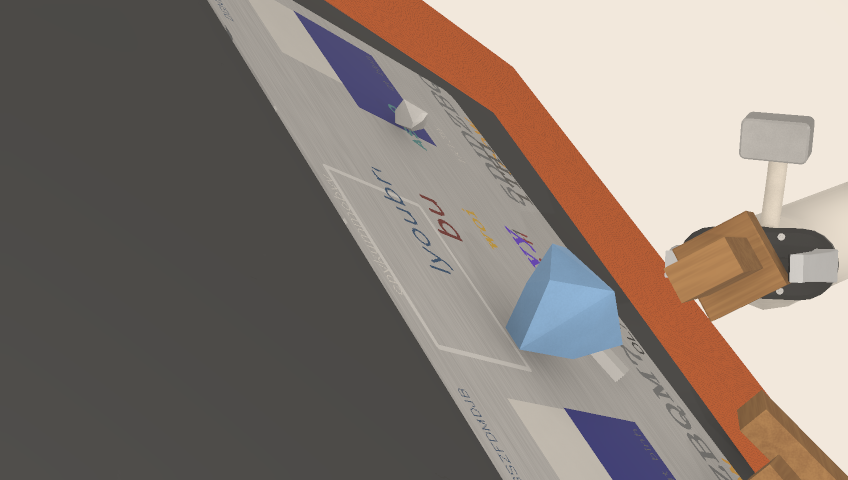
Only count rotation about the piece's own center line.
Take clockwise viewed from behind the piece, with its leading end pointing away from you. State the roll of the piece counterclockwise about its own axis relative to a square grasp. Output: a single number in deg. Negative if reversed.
-30
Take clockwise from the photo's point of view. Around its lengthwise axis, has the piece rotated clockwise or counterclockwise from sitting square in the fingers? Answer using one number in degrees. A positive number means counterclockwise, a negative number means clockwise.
+30
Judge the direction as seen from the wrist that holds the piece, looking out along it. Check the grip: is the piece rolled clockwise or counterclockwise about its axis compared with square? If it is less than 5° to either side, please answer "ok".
Clockwise
